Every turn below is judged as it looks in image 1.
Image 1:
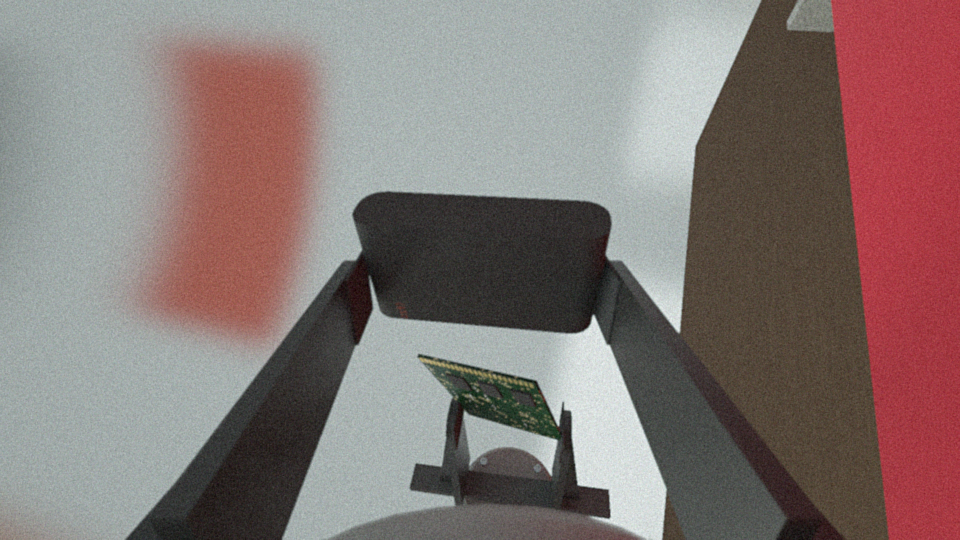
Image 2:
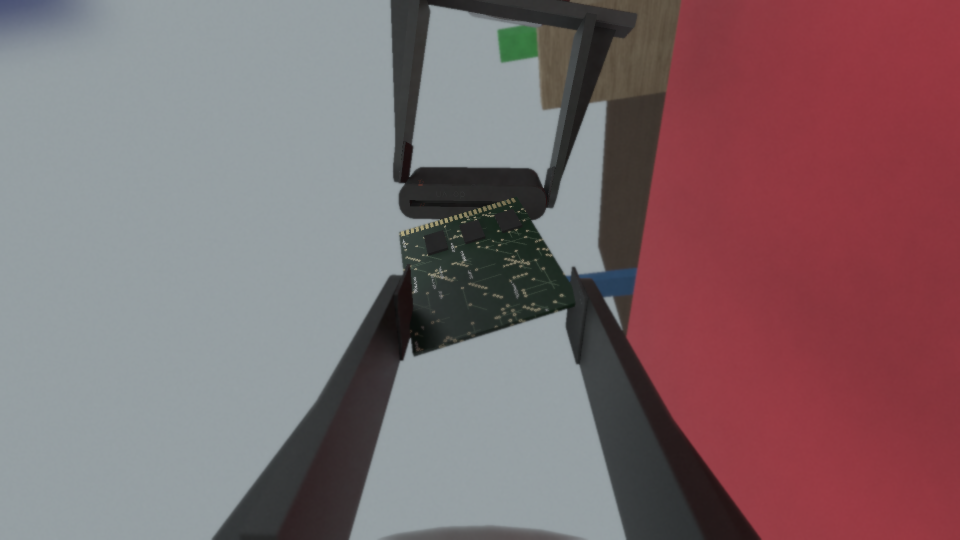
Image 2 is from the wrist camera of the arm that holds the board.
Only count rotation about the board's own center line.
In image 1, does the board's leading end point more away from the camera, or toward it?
toward
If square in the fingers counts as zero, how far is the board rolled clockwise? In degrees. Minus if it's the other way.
+13
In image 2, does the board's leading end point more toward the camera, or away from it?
away
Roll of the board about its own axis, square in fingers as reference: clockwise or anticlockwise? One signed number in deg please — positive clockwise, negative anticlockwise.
+13
